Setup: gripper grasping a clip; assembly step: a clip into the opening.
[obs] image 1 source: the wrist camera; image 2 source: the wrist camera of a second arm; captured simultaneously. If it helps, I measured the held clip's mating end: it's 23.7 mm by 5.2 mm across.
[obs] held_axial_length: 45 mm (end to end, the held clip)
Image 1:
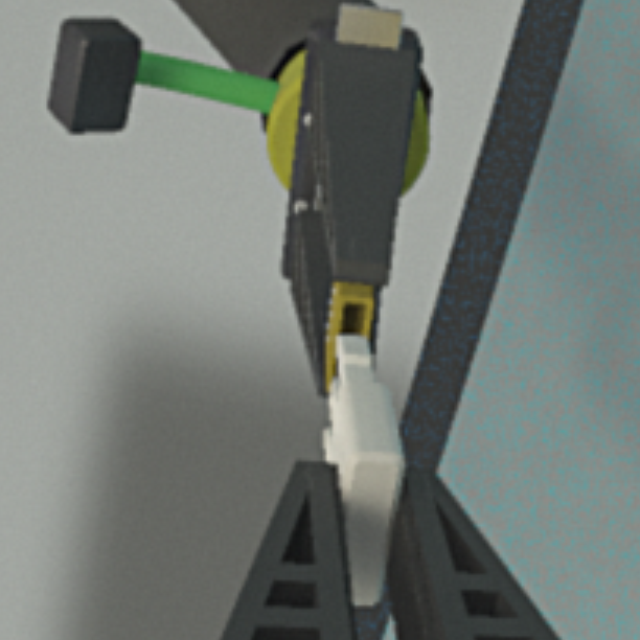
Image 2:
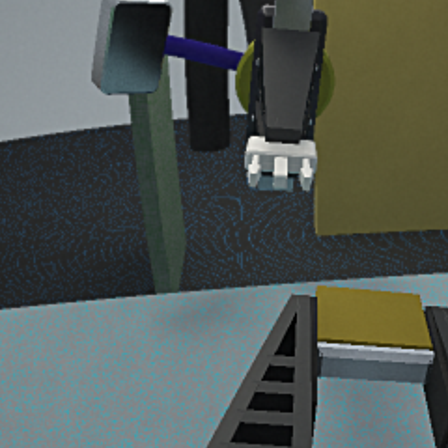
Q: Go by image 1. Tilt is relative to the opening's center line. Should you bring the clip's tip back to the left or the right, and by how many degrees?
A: The right, 3°

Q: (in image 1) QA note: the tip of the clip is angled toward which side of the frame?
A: Left

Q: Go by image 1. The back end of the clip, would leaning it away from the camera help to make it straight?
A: Yes

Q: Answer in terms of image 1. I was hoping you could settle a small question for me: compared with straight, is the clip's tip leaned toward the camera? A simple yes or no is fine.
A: No

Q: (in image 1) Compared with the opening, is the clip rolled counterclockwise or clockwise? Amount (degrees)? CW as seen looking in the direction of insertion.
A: 0°

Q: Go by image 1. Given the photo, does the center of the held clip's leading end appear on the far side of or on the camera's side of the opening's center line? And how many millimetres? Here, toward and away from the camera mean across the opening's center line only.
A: Camera's side, 27 mm
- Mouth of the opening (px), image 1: (349, 346)
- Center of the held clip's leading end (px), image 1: (345, 389)
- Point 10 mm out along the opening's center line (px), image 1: (349, 365)
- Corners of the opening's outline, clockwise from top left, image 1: (343, 301), (367, 303), (354, 389), (331, 386)
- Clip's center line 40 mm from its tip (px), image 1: (362, 518)
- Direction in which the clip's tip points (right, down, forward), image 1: [-0.08, -0.56, 0.82]
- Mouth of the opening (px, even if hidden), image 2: (366, 303)
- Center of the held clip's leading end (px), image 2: (279, 181)
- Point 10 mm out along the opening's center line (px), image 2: (364, 284)
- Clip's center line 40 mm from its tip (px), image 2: (281, 150)
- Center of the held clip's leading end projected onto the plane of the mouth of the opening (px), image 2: (265, 279)
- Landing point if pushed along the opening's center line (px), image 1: (343, 244)

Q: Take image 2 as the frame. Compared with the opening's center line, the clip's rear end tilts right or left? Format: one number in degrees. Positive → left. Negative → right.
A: 3

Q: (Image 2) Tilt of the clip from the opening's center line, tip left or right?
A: Right
